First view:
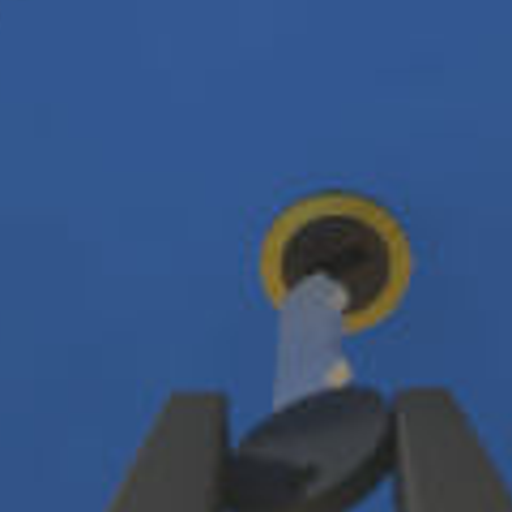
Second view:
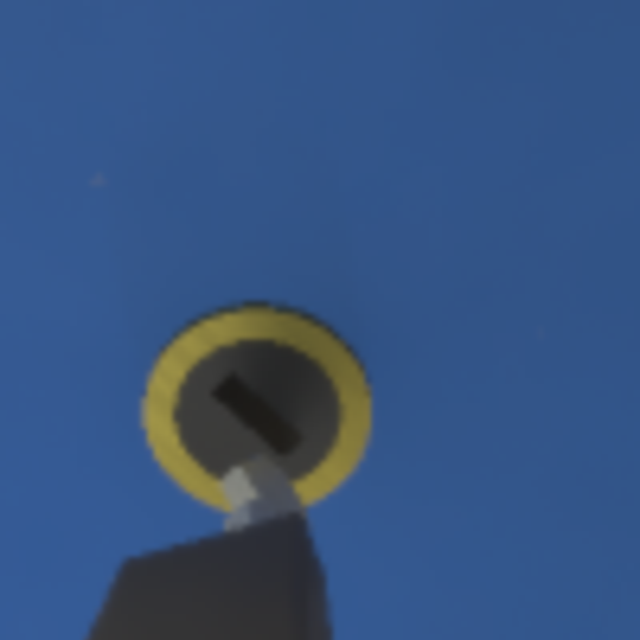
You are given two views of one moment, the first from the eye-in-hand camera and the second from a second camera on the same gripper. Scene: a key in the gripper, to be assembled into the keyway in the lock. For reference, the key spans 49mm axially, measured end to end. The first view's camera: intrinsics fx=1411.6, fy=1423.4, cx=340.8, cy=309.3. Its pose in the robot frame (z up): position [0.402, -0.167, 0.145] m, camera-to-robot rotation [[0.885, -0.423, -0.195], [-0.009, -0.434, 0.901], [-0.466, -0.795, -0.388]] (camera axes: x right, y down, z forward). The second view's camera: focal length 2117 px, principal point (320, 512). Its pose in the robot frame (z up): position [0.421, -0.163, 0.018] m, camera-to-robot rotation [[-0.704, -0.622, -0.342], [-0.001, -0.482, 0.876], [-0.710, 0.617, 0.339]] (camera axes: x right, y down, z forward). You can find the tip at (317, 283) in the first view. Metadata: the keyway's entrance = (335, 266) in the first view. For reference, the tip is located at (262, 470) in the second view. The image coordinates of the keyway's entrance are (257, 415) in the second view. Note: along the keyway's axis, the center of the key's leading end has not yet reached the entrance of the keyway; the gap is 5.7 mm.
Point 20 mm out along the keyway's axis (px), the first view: (336, 335)
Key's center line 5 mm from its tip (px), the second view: (262, 498)
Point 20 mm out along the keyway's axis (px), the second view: (251, 528)
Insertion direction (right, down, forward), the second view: [0.00, -0.48, 0.88]
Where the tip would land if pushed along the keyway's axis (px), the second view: (263, 439)
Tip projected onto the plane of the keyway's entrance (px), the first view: (317, 264)

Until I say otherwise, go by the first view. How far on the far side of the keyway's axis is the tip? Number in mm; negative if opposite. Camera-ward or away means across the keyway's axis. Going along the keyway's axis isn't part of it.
0

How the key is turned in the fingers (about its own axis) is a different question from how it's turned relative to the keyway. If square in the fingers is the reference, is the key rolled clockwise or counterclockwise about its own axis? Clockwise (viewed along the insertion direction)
Counterclockwise

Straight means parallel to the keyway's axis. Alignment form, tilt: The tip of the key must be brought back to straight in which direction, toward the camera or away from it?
The tip must be brought back 2.0° away from the camera.

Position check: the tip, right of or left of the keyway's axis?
Left

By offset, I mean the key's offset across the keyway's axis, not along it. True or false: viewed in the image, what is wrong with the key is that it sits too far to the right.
False

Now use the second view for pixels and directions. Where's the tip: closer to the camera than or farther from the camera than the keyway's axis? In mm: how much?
Farther, 2 mm
